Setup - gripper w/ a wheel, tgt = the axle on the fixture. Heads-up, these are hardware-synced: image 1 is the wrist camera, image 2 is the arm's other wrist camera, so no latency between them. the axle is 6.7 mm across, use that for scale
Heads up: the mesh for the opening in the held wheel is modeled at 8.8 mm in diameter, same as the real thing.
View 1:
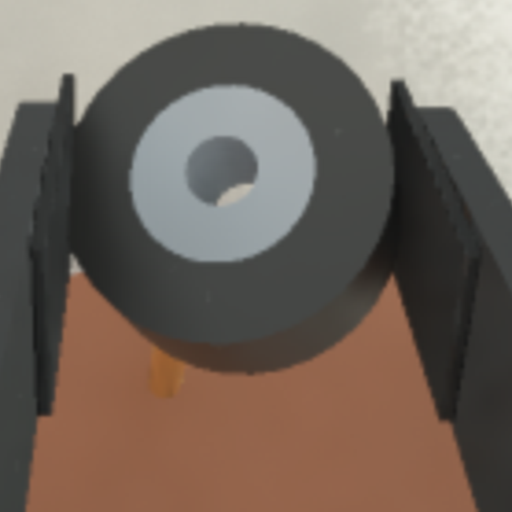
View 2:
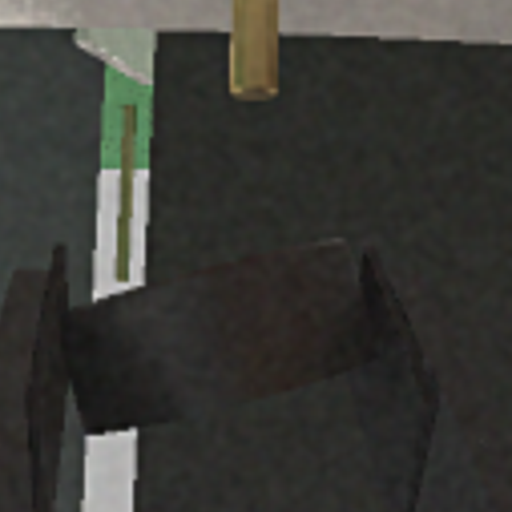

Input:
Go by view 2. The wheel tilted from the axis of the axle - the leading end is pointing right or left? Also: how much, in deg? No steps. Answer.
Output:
17° left

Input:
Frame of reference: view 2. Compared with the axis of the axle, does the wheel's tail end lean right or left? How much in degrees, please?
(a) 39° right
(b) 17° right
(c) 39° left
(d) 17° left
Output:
b

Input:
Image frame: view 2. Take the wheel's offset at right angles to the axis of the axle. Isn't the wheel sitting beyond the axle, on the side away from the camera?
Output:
No

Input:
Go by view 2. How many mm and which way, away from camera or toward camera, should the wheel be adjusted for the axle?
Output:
0.9 mm away from the camera.

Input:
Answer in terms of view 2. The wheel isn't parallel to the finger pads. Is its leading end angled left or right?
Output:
Left

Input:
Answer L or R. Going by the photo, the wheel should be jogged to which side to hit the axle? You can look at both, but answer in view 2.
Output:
R

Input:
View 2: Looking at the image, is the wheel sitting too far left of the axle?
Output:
Yes
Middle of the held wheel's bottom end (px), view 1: (245, 216)
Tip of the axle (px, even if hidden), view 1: (185, 276)
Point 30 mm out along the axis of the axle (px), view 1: (200, 198)
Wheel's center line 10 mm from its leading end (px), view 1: (230, 188)
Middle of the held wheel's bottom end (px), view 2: (200, 279)
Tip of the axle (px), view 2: (253, 95)
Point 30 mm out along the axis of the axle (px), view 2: (246, 316)
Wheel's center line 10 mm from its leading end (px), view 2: (220, 352)
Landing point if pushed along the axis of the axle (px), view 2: (207, 92)
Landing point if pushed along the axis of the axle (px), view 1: (227, 279)
